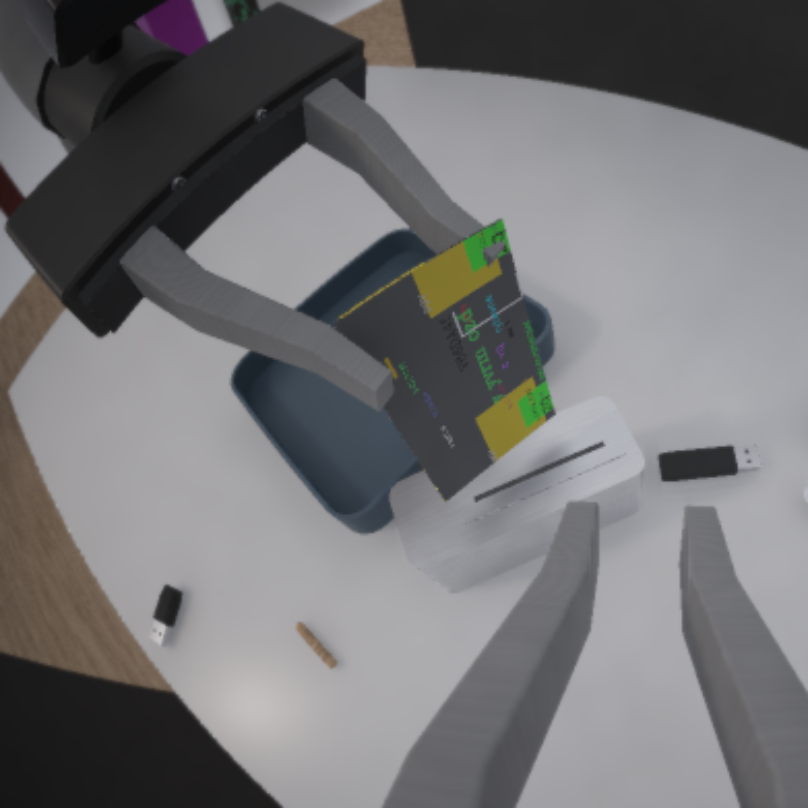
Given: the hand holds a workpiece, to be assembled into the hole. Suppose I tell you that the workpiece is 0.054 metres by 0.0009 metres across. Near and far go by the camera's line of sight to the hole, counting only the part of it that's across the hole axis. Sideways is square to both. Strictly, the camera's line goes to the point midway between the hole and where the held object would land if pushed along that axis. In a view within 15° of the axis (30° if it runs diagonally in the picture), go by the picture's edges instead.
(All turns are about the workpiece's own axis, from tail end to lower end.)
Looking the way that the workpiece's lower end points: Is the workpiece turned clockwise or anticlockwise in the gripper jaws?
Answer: Clockwise
